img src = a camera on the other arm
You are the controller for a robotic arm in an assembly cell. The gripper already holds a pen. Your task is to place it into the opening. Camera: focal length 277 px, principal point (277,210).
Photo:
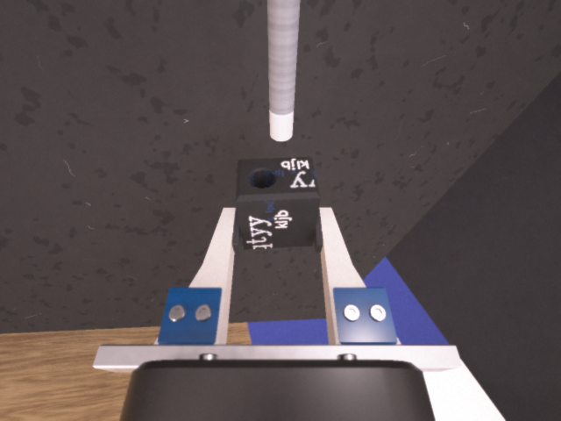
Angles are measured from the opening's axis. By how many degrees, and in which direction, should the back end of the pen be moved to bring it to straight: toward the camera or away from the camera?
3.7°, away from the camera

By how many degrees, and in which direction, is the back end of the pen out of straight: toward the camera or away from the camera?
3.7°, toward the camera

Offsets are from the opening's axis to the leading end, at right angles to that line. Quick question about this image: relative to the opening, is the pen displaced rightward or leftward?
It's displaced rightward.

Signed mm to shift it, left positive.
7 mm

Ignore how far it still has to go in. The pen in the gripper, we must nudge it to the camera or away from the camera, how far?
To the camera, 14 mm.
